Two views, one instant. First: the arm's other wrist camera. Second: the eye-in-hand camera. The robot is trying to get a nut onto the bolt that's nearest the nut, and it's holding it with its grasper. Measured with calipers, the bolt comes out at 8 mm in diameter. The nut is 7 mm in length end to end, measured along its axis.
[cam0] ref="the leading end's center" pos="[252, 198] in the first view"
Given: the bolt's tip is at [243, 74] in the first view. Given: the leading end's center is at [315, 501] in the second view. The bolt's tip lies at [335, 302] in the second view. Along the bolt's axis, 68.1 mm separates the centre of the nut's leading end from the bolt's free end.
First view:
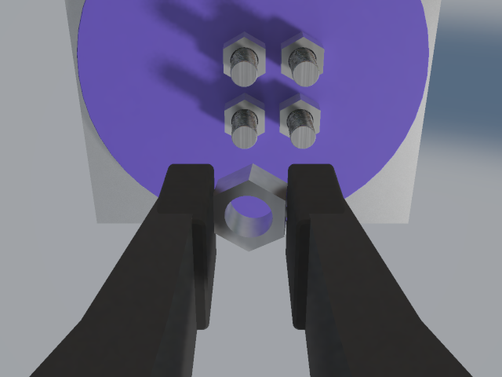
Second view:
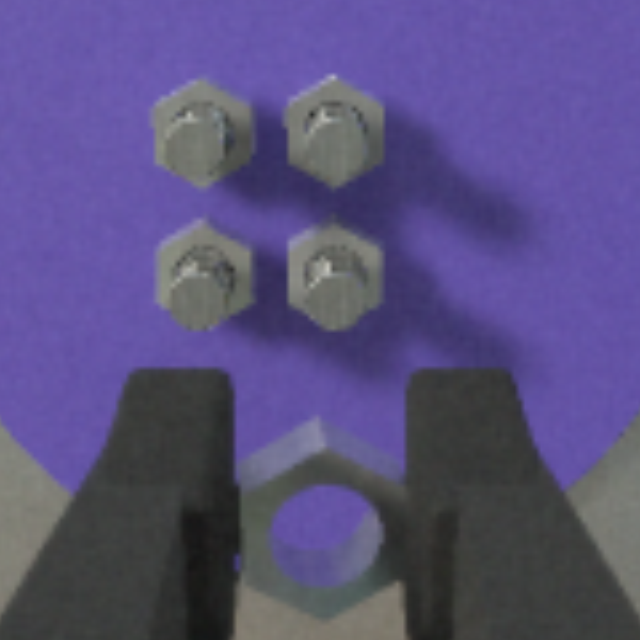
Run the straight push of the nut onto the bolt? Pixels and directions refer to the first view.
No. Swing the nut's tail end 6° right, pivoting on its leading end. Move the nut 2 mm left and 2 mm toward the camera. Then guide it straight on.
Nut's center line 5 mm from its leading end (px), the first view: [249, 211]
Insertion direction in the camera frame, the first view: [0.00, -0.48, 0.88]
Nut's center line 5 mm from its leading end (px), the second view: [322, 527]
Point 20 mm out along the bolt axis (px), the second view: [337, 349]
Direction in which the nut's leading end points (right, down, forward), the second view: [-0.11, -0.35, 0.93]
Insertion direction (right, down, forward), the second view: [0.00, -0.35, 0.94]
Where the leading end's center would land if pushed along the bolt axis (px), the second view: [317, 286]
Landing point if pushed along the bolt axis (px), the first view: [252, 81]
